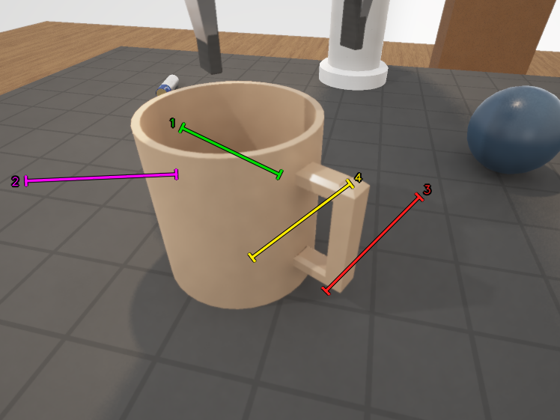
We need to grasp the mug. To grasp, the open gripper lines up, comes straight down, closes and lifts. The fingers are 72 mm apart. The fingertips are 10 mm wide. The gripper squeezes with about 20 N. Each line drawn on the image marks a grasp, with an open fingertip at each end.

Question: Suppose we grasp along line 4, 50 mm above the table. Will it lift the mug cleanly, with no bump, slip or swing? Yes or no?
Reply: Yes
